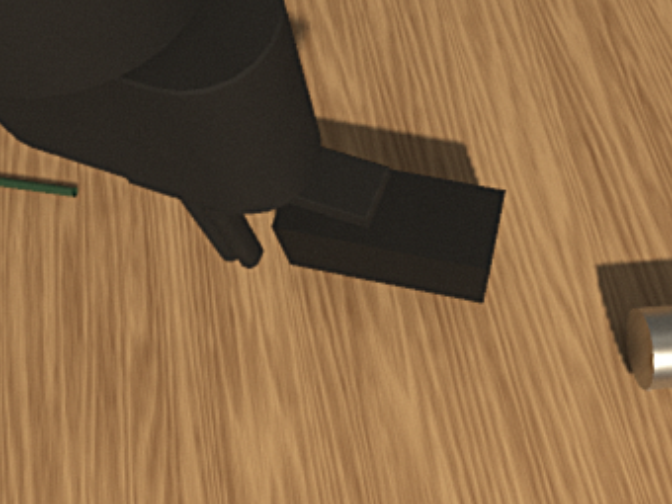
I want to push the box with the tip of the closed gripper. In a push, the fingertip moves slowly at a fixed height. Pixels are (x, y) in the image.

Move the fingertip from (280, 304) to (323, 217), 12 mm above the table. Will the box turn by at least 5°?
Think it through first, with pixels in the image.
In the image, it goes mostly up.
The center of mass is at (392, 229). Projected to the push's height, it's at (393, 238).
The push's line passes left of the center of mass.
Pushing up, left of the center of mass, turns it clockwise.
Answer: Yes
